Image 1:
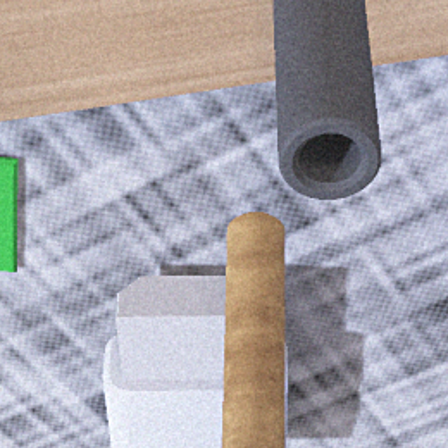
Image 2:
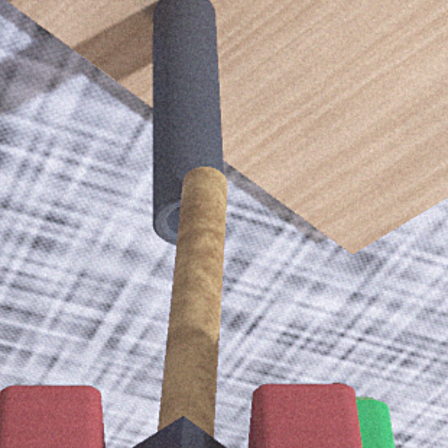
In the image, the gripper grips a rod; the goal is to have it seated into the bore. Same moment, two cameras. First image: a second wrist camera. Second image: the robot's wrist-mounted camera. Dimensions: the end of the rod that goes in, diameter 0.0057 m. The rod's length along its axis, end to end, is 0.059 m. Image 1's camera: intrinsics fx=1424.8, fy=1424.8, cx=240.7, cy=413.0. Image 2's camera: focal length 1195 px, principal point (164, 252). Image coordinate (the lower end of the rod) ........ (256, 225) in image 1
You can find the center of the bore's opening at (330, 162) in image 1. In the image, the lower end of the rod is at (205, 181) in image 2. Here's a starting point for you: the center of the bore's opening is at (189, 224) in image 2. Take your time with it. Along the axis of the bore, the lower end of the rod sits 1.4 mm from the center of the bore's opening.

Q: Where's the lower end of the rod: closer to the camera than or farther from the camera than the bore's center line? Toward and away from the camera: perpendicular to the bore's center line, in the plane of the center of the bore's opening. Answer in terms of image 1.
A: farther

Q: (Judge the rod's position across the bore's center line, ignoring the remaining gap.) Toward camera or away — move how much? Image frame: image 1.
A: 6 mm toward the camera.

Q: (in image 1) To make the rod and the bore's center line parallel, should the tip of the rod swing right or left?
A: left

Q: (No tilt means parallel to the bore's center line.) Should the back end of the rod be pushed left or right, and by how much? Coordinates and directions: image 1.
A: Right, 2°

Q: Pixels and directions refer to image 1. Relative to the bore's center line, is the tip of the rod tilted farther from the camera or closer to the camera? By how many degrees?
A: closer, 9°

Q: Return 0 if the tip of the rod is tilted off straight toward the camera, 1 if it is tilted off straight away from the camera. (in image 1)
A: 0
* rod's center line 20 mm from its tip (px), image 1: (254, 398)
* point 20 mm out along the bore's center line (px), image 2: (192, 346)
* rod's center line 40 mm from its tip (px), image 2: (186, 423)
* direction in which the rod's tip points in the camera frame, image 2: [0.07, -0.65, 0.76]
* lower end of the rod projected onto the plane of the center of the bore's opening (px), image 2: (205, 173)
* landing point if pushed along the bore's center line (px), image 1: (256, 216)
